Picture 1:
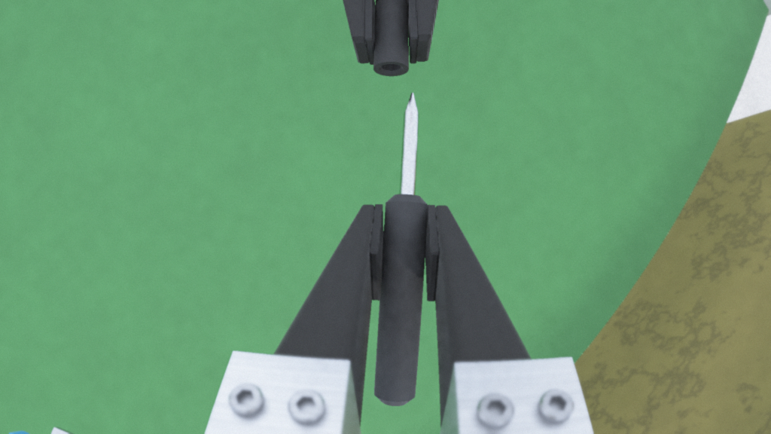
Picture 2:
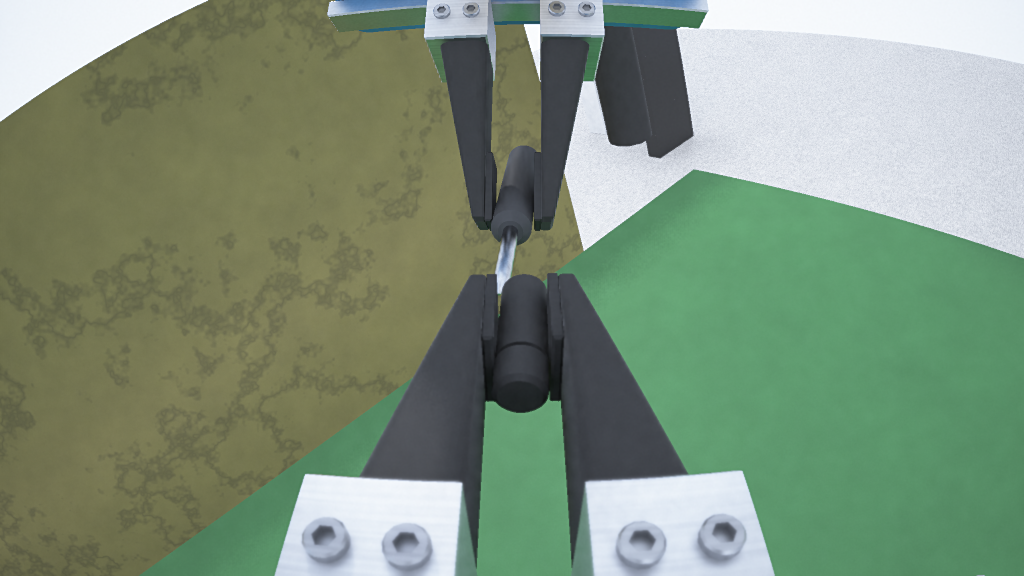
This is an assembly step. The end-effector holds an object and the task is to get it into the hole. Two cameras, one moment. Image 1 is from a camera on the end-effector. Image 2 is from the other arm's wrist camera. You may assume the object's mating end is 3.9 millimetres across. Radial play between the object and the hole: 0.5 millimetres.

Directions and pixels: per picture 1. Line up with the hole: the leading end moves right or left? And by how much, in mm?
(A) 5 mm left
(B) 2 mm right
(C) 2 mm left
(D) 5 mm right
A

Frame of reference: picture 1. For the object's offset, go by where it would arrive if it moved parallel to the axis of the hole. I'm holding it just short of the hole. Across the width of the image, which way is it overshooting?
To the right.

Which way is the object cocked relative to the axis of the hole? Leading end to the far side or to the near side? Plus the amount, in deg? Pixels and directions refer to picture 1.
0 degrees

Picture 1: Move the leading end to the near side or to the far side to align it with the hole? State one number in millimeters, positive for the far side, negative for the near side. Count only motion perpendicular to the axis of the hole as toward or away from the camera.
-4

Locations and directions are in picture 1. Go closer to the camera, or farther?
Closer.
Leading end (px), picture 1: (412, 93)
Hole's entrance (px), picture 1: (391, 69)
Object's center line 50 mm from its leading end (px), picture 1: (401, 290)
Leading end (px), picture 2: (498, 294)
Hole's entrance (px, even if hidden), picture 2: (524, 293)
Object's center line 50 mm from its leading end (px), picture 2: (517, 193)
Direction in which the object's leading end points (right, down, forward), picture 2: [-0.09, 0.57, -0.82]
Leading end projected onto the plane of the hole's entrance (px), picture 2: (497, 309)
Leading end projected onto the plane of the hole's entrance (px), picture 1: (412, 75)
